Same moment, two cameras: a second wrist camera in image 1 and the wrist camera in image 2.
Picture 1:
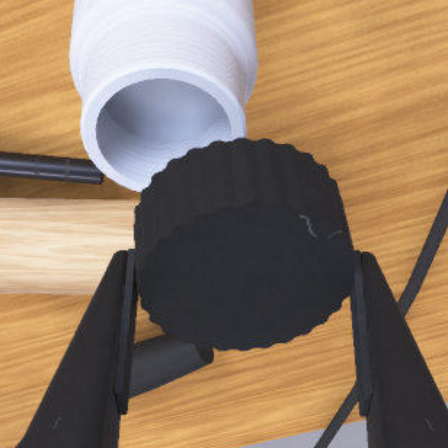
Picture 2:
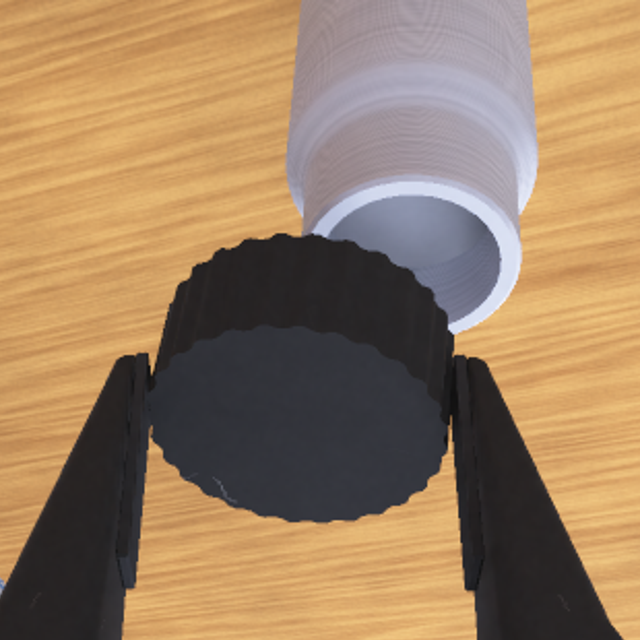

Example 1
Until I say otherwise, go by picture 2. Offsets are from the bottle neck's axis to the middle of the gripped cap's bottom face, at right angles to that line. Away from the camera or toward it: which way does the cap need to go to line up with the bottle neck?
away
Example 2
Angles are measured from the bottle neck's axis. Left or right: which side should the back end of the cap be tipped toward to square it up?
Right
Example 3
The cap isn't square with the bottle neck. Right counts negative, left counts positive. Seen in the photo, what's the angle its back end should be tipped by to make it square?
-3.5°
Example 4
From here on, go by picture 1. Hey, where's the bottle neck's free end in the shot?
(164, 136)
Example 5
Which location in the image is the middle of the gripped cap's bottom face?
(238, 221)
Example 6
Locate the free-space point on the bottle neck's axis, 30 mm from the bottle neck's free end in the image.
(163, 270)
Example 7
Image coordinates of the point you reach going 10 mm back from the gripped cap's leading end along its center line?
(245, 267)
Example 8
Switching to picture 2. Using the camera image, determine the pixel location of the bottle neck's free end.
(409, 267)
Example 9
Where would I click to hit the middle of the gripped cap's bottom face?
(309, 345)
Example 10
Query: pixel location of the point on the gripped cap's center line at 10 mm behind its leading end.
(299, 410)
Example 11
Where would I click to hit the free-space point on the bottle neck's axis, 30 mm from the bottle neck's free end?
(407, 453)
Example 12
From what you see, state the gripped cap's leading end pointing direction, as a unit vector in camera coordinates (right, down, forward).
[0.11, -0.82, 0.56]
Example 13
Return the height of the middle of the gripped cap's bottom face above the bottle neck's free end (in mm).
17.1
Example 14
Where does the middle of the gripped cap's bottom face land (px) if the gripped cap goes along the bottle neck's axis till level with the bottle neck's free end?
(316, 243)
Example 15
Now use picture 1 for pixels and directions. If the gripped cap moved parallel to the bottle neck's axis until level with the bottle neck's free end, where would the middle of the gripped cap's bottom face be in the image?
(234, 149)
